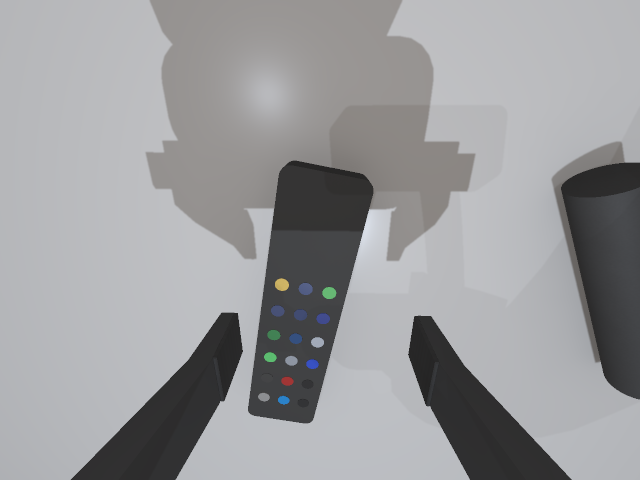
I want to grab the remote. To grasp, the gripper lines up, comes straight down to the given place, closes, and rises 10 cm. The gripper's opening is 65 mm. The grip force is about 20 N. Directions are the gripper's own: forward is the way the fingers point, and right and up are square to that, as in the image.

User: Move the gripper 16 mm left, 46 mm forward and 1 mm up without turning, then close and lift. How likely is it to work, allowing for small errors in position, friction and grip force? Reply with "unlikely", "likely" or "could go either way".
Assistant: likely

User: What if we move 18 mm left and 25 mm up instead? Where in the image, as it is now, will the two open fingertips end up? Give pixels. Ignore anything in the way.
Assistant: (182, 273) and (367, 276)

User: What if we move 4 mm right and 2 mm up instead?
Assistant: (249, 329) and (420, 332)

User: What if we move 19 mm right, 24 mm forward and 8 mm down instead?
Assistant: (296, 312) and (434, 314)

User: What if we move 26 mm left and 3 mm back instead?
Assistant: (169, 336) and (342, 340)

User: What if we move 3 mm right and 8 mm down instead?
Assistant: (250, 348) and (416, 351)

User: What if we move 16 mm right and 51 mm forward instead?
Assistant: (295, 269) and (414, 271)

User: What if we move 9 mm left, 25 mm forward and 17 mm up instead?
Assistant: (231, 264) and (378, 266)
